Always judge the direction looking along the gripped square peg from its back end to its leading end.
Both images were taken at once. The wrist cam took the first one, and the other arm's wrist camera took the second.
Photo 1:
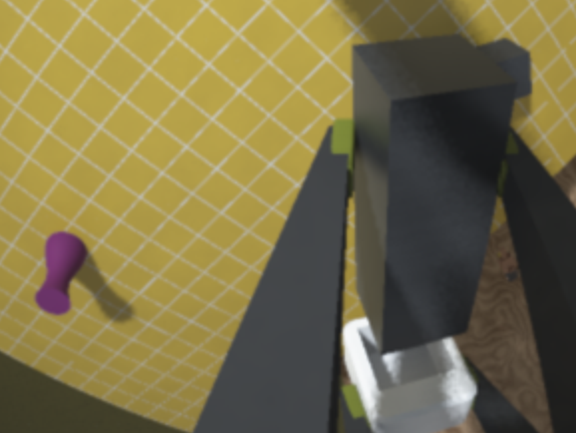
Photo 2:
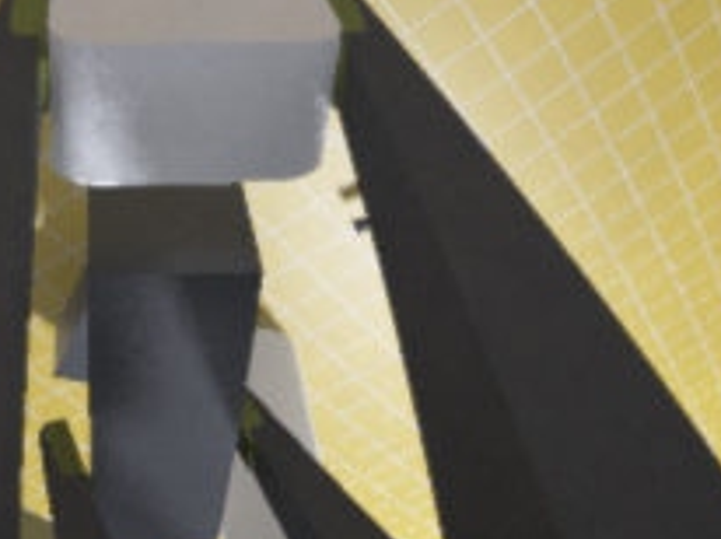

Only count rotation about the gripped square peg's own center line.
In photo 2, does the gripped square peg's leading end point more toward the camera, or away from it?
Toward
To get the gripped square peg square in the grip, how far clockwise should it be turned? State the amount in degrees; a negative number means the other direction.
17
